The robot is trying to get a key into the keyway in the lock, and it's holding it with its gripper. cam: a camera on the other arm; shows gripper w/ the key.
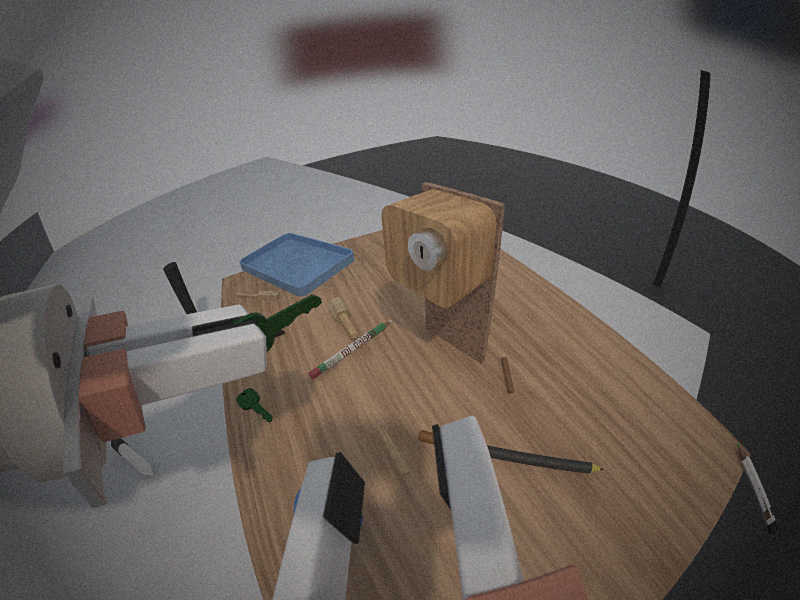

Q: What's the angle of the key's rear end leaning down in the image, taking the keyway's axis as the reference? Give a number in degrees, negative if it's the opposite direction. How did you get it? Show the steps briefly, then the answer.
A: Tip at (320, 299)
20 mm back along its center line: (283, 319)
If it were straight, that would be at (283, 319)
The difference has a component of 0.0 px up in the image
At about 2.27 px/mm, that's 0.0 / 2.27 = 0.0 mm
Its rear end leans asin(0.0 / 20) = 0° that way
Final answer: 0

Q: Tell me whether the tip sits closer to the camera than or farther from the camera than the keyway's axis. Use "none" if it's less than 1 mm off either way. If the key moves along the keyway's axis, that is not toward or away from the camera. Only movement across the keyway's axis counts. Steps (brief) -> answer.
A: Tip at (320, 299), keyway at (421, 252)
Gap along the axis ≈ 73.3 mm
Pushed straight in, it lands at (429, 242)
Its miss has a component of 11.9 px closer to the camera
Scale that way ≈ 1.07 px/mm
Offset = 11.9 / 1.07 = 11.1 mm
Final answer: closer

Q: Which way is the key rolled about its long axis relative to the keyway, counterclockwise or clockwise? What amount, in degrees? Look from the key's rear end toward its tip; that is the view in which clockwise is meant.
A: 0°

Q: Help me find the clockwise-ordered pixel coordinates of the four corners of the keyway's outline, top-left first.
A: (420, 245), (422, 246), (423, 259), (420, 258)

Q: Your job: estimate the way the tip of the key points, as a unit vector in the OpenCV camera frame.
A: [0.73, -0.45, 0.51]

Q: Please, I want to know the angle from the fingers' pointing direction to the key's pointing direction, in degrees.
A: 19

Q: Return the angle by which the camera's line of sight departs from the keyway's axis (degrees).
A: 52
